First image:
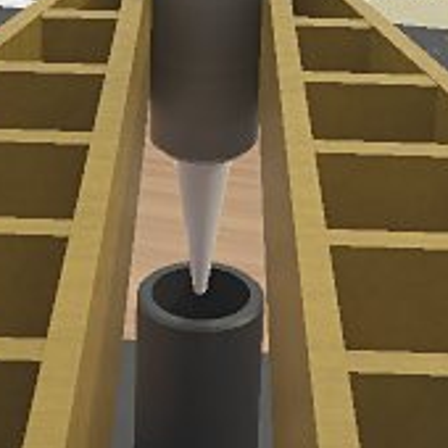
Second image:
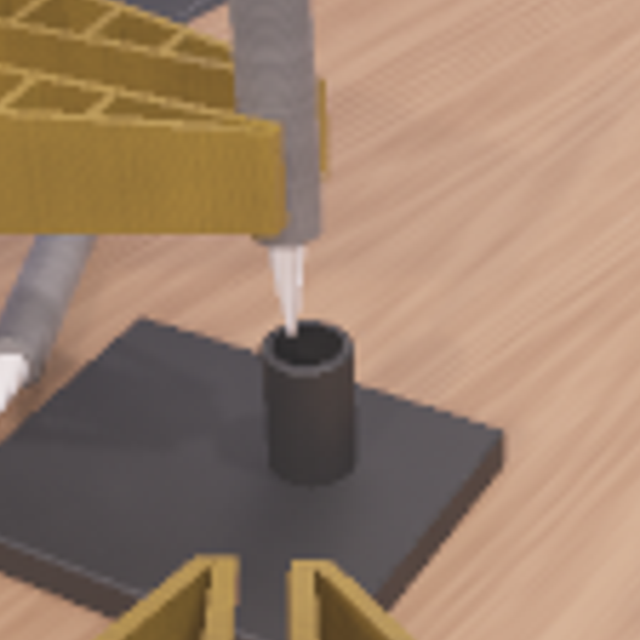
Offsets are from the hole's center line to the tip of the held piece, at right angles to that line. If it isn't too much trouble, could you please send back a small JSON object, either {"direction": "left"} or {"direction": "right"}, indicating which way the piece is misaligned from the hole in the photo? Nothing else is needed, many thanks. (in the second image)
{"direction": "left"}
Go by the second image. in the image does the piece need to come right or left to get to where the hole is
right
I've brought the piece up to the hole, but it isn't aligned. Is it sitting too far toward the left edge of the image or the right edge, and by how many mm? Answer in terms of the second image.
The left edge, 2.2 mm
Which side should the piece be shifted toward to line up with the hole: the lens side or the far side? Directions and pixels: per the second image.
the lens side
